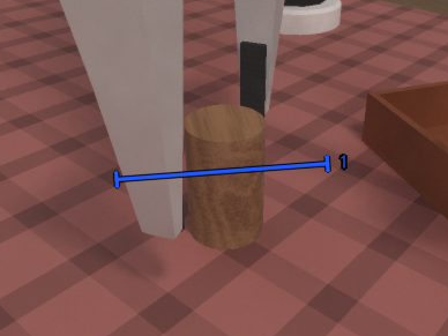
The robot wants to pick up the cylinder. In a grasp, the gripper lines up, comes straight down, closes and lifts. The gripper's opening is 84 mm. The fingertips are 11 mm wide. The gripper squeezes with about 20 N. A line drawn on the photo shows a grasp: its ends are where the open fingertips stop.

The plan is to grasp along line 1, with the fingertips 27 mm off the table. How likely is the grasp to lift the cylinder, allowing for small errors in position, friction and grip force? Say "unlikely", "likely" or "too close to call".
likely
